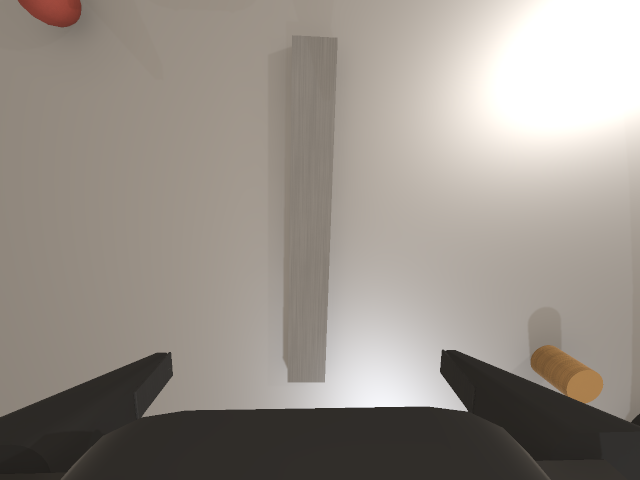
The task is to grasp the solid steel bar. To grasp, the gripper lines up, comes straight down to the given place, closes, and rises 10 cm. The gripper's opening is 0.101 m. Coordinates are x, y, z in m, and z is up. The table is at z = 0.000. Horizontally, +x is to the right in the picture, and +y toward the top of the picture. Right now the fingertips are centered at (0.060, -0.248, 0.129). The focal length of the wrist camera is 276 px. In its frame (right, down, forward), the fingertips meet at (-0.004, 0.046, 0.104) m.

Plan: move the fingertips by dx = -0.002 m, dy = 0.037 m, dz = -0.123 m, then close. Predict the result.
It's held firmly, and lifts cleanly.

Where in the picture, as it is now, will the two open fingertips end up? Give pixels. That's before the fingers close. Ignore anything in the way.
(242, 227) and (369, 228)

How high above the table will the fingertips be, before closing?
0.006 m

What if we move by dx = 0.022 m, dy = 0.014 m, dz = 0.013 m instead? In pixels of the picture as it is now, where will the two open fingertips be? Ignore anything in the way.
(218, 345) and (527, 342)

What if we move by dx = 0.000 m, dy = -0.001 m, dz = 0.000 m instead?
(172, 366) and (440, 363)
